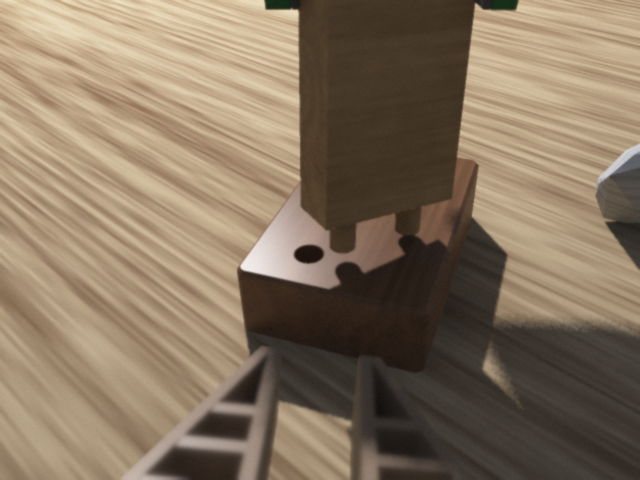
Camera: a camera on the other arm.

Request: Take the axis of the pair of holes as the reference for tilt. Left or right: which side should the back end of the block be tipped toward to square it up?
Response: Left

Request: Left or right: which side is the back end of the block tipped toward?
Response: Right

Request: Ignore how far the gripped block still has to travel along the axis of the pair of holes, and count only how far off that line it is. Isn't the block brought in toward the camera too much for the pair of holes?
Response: Yes

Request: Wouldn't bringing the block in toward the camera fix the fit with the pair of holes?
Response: No

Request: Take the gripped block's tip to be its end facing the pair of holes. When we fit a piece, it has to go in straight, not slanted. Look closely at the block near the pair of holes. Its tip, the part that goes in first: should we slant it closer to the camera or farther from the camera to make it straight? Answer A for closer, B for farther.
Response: B

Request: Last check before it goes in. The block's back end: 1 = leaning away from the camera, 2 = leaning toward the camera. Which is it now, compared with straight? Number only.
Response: 1

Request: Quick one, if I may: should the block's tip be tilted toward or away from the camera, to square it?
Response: Away

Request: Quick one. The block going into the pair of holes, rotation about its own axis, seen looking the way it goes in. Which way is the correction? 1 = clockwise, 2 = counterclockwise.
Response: 2

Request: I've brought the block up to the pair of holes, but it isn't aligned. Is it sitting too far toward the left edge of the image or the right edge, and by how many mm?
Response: The right edge, 17.2 mm

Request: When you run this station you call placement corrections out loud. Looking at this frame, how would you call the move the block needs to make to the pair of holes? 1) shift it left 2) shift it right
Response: 1

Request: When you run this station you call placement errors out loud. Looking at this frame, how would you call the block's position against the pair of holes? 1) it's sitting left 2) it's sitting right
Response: 2
